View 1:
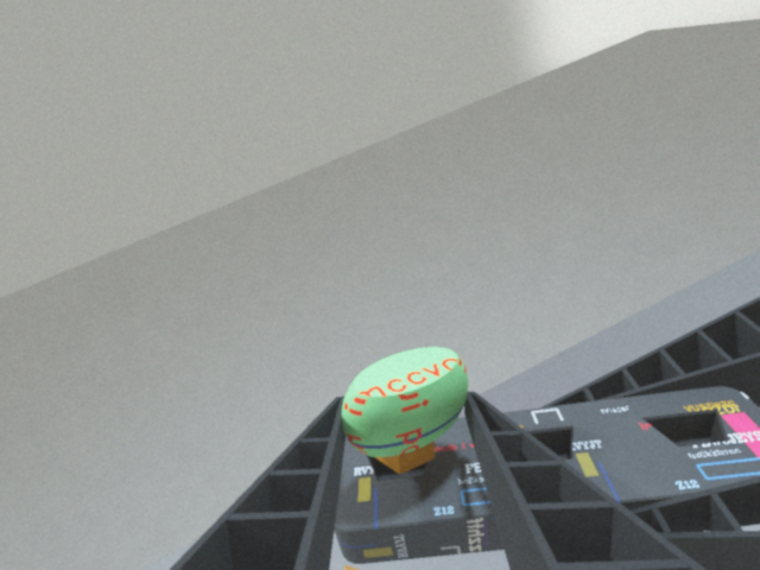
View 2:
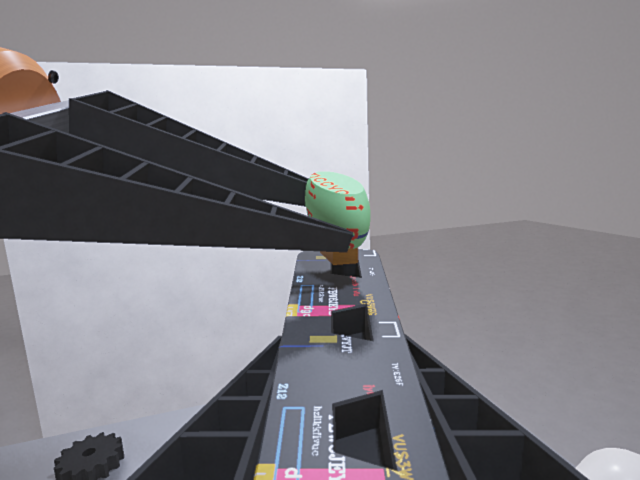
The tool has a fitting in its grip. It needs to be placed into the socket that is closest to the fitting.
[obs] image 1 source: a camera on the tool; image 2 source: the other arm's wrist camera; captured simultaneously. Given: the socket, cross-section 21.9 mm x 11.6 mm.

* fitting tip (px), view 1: [408, 455]
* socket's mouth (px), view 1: [399, 461]
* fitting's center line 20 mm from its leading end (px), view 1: [407, 406]
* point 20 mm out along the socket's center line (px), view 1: [390, 415]
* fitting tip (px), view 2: [336, 256]
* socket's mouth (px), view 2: [345, 266]
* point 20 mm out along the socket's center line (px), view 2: [345, 222]
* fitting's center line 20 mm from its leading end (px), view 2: [336, 212]
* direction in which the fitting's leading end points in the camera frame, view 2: [0.03, 0.90, 0.44]
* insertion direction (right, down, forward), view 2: [0.02, 0.94, 0.34]
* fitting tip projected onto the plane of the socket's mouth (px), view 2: [336, 270]
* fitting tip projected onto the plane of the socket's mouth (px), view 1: [411, 470]
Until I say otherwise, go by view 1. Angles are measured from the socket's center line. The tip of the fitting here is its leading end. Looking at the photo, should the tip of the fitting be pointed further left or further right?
It should be pointed further right.
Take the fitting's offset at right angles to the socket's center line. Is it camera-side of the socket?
Yes.
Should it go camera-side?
No.
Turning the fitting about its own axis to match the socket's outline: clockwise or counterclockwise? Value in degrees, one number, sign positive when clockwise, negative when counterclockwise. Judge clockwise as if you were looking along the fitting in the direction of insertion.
+27
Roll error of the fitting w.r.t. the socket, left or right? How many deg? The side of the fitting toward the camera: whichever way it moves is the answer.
27° right
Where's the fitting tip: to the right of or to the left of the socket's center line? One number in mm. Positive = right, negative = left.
+3.1
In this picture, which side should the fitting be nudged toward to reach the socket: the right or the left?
It should be nudged toward the left.
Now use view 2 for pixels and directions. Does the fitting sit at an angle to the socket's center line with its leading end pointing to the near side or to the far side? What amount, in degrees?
6° to the far side
